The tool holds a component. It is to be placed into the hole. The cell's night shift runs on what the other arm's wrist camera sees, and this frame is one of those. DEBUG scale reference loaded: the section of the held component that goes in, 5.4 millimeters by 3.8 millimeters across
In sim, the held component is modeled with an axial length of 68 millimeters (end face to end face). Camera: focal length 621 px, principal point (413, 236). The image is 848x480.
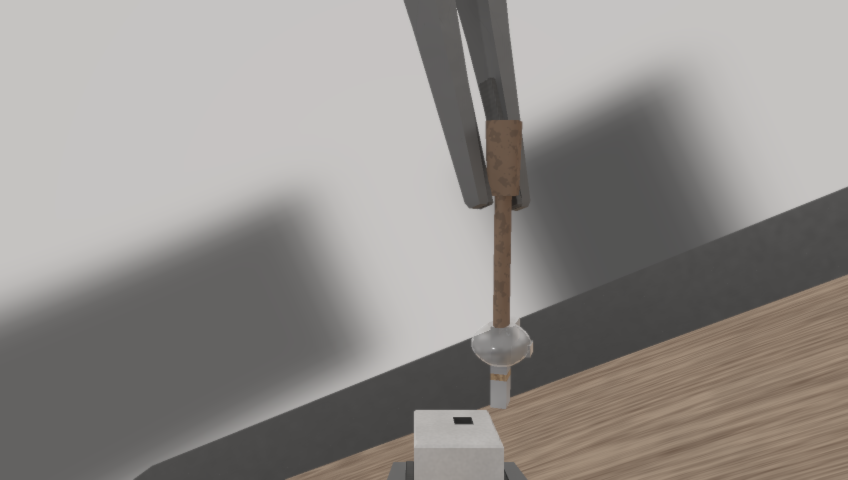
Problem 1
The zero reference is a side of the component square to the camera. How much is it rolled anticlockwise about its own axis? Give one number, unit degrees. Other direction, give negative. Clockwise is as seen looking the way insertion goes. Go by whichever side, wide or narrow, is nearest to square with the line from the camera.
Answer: -10.3

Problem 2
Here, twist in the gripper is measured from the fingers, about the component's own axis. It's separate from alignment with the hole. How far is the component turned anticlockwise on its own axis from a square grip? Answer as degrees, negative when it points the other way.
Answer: +31.1

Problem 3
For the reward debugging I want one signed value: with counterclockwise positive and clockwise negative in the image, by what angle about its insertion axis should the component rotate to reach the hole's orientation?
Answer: 18.5°

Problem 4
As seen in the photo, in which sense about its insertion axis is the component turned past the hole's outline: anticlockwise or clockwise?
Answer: clockwise

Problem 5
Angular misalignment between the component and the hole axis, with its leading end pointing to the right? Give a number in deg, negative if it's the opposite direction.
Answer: -0.6

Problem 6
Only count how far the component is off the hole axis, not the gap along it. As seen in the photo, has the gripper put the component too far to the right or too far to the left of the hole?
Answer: It has put it too far to the right.

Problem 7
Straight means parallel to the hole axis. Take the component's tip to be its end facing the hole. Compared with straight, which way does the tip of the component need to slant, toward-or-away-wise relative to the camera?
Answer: Toward the camera

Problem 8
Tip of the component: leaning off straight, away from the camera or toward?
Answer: Away

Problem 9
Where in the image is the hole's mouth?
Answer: (463, 420)

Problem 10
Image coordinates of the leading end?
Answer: (500, 404)

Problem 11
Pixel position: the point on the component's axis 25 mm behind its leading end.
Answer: (501, 303)

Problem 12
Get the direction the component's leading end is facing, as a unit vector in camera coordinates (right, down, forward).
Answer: [0.00, 0.99, 0.11]

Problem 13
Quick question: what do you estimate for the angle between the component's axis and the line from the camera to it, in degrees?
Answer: 68.8

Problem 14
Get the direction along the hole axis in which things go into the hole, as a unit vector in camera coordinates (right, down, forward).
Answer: [0.00, 1.00, -0.01]

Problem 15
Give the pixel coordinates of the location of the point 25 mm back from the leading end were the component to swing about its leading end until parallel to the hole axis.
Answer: (500, 301)

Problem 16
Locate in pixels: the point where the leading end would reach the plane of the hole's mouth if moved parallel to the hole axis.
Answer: (500, 420)

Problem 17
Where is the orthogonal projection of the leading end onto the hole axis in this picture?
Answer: (463, 404)
